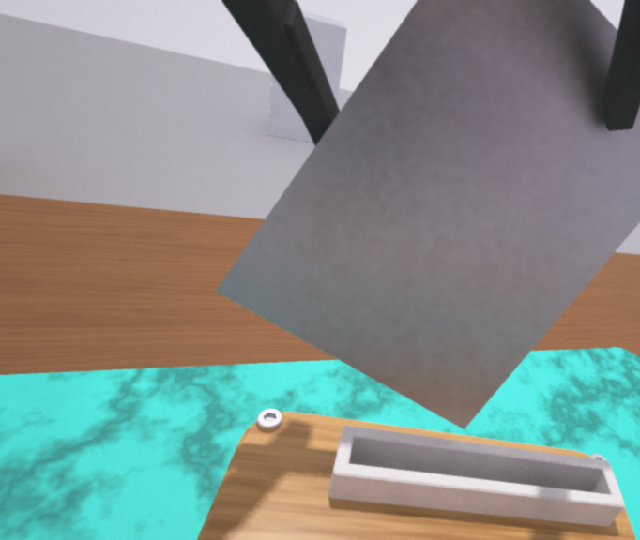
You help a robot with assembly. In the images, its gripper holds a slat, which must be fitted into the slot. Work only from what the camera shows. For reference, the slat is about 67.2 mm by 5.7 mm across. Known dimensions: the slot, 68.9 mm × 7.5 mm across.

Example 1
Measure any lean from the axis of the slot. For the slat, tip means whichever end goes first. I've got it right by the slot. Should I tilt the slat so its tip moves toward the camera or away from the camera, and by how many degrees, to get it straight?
Tip away from the camera, 20°

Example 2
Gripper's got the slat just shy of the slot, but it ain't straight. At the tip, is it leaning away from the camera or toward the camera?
Toward

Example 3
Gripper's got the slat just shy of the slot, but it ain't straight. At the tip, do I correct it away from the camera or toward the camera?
Away

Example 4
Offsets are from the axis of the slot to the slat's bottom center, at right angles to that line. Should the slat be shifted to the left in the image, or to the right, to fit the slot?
It should be shifted to the right.

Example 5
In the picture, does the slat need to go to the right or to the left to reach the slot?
It needs to go to the right.

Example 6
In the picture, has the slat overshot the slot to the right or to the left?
It has overshot to the left.

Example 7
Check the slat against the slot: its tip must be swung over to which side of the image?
Right

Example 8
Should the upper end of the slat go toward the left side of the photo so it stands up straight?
Yes
